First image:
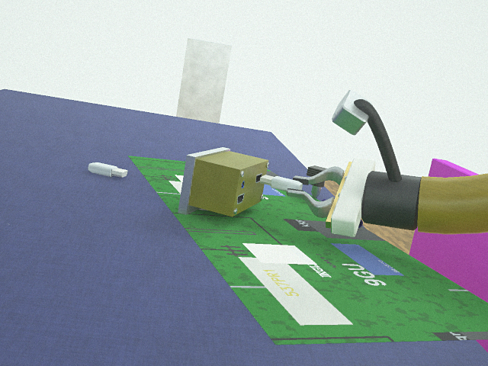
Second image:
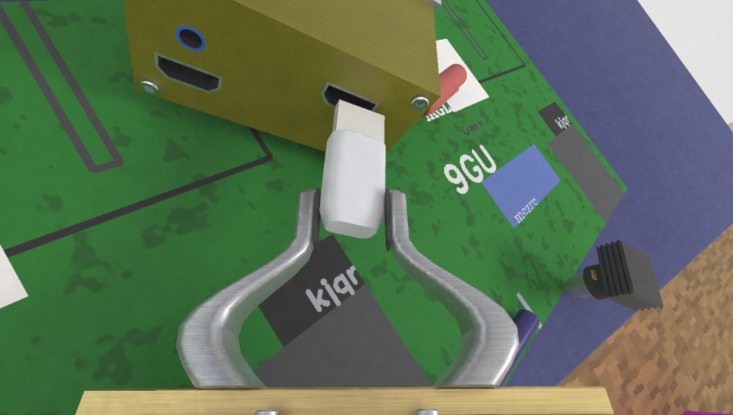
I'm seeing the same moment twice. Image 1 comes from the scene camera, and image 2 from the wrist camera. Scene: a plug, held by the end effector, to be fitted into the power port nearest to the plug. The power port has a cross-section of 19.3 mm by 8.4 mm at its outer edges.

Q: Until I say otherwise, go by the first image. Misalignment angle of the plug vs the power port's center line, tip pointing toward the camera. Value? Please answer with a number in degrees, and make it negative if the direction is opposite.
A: 0
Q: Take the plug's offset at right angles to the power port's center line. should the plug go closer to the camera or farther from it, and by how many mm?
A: closer to the camera, 5.0 mm
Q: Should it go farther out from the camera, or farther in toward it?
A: Farther in toward the camera, 5.0 mm.
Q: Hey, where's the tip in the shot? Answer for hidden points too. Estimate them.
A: (262, 178)
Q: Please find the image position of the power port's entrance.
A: (258, 178)
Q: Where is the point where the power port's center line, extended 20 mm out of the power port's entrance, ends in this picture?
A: (274, 182)
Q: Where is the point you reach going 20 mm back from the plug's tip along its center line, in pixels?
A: (277, 182)
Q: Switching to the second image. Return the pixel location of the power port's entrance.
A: (348, 102)
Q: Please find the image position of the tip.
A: (358, 113)
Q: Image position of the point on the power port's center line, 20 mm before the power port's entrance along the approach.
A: (344, 144)
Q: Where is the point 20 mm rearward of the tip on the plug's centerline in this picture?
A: (355, 156)
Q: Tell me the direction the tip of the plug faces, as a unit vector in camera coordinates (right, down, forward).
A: [0.04, -0.89, 0.46]
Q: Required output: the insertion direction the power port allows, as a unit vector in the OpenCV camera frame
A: [0.04, -0.89, 0.46]
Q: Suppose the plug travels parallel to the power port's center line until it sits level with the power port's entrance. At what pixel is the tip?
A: (358, 108)
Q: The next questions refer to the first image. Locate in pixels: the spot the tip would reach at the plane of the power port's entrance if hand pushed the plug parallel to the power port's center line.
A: (259, 178)
